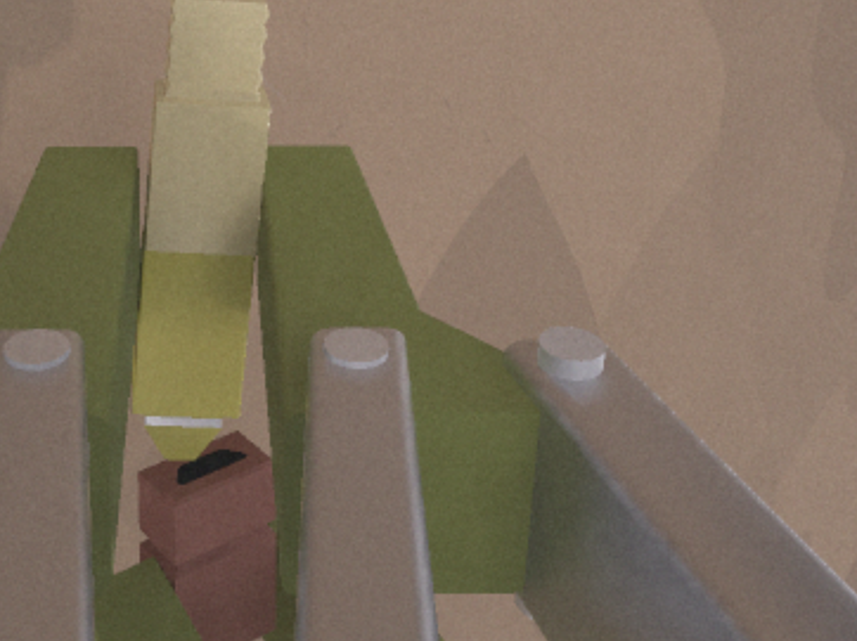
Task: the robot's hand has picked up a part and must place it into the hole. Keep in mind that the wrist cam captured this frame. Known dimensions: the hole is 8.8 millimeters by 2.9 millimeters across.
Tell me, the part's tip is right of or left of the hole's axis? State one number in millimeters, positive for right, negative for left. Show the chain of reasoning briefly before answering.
Leading end at (179, 457), hole at (207, 464)
Gap along the axis ≈ 2.4 mm
Pushed straight in, it lands at (179, 477)
Its miss has a component of 28.0 px left
Scale that way ≈ 9.54 px/mm
Offset = 28.0 / 9.54 = 2.9 mm
Answer: -2.9
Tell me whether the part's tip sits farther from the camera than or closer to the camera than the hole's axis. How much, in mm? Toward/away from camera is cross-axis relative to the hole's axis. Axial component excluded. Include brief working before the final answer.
Leading end at (179, 457), hole at (207, 464)
Gap along the axis ≈ 2.4 mm
Pushed straight in, it lands at (179, 477)
Its miss has a component of 12.1 px closer to the camera
Scale that way ≈ 5.89 px/mm
Offset = 12.1 / 5.89 = 2.1 mm
Answer: 2.1 mm closer
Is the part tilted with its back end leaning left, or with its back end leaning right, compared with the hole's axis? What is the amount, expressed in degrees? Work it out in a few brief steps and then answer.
Leading end at (179, 457)
30 mm back along its center line: (203, 186)
If it were straight, that would be at (175, 192)
The difference has a component of 28.1 px right
At about 10.3 px/mm, that's 28.1 / 10.3 = 2.7 mm
Its back end leans asin(2.7 / 30) = 5° that way, so its leading end points left
Answer: 5° right
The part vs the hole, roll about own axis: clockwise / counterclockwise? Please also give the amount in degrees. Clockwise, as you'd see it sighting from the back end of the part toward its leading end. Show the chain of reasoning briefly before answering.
Across its leading end, its midline runs from (164, 457) to (194, 458)
Matched to the hole, that would run from (166, 461) to (192, 453)
So it's rolled about 31° clockwise
Answer: 31° clockwise
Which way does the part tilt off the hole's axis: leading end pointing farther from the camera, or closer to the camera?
Closer
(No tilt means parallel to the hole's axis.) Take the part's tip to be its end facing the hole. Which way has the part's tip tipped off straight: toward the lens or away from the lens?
Toward the lens, by 3°.
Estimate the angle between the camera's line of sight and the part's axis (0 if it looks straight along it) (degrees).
58
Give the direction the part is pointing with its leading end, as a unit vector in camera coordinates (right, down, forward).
[-0.09, 0.96, 0.25]
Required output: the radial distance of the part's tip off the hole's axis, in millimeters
3.6
